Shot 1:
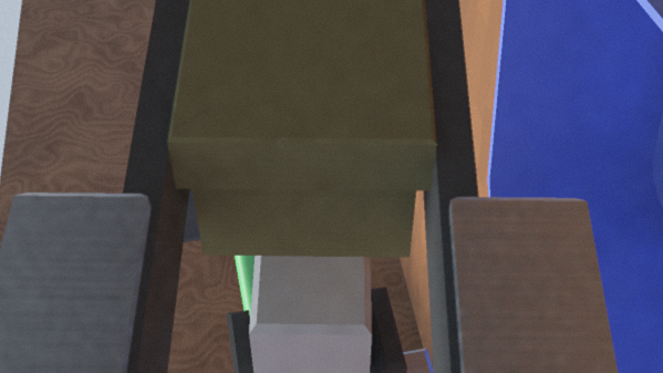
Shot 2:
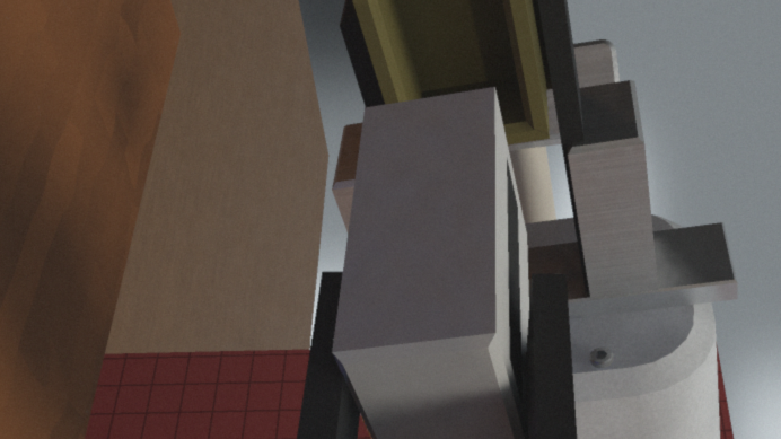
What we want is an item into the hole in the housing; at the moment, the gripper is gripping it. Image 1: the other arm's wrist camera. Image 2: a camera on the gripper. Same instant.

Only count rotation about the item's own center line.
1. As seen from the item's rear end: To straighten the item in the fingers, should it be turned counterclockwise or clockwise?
Clockwise
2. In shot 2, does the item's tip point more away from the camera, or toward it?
Away
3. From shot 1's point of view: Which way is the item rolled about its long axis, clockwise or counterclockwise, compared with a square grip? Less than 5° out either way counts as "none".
Clockwise
